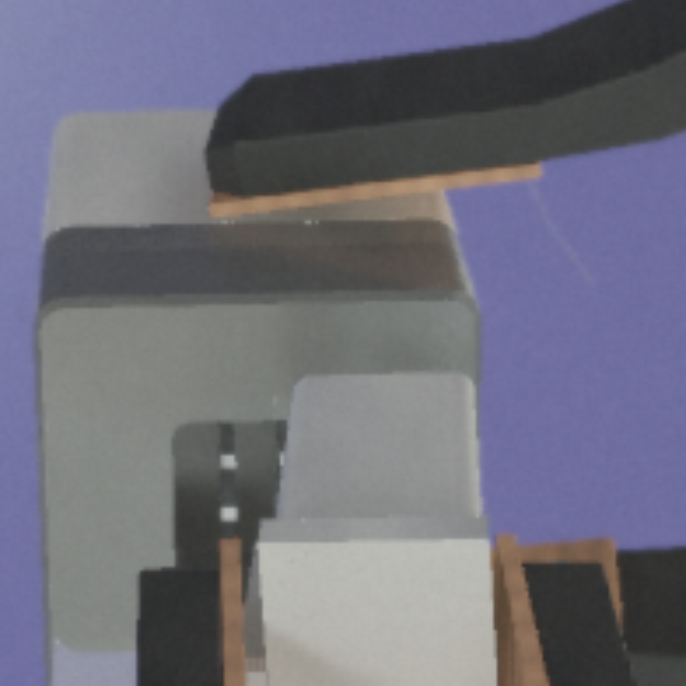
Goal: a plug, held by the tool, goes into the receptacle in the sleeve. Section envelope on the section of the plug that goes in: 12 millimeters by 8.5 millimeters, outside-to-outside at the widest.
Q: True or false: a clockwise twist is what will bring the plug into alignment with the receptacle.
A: True
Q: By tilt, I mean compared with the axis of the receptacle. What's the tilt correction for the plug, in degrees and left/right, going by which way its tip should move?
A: 6° left
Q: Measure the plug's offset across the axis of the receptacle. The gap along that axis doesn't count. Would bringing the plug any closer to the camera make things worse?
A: Yes
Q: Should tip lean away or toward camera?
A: toward
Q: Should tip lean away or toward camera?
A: toward
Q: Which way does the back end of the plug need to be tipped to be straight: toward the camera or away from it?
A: The back end needs to be tipped away from the camera.
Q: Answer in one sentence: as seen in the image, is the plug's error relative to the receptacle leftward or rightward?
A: Its error is rightward.
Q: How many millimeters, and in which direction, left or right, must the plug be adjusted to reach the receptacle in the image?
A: 6.6 mm, left
